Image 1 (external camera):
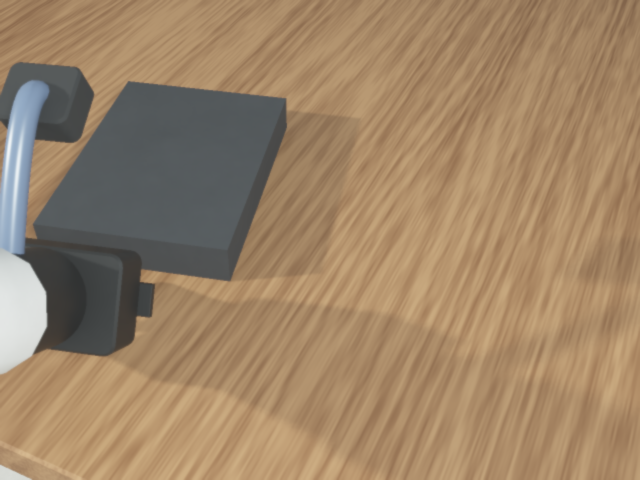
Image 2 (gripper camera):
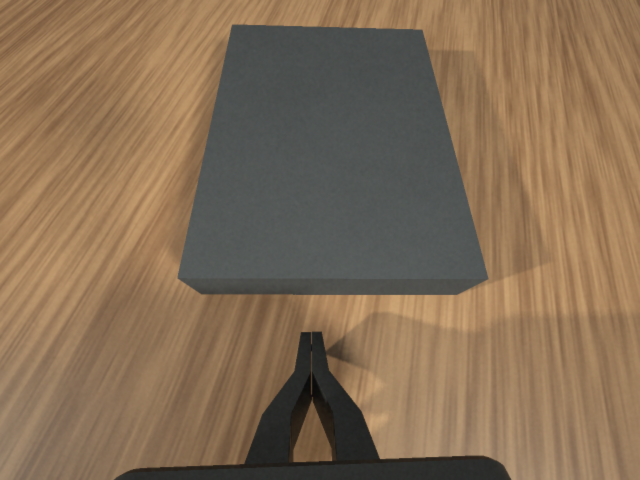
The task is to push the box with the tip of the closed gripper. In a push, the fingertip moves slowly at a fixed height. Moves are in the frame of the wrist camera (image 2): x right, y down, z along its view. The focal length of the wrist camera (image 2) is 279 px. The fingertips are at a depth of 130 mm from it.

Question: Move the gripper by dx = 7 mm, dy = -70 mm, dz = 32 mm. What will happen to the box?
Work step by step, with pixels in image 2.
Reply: The push goes from [311, 346] to [325, 205].
In image 2, it goes mostly up.
The center of mass is at [329, 141].
The push's line passes through the center of mass.
Pushing up, through the center of mass, slides it with almost no turn.
Answer: It slides along with almost no turn.

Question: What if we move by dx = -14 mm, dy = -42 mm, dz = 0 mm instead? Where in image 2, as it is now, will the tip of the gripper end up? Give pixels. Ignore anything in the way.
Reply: [281, 257]

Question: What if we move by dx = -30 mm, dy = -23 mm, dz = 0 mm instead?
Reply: [248, 297]
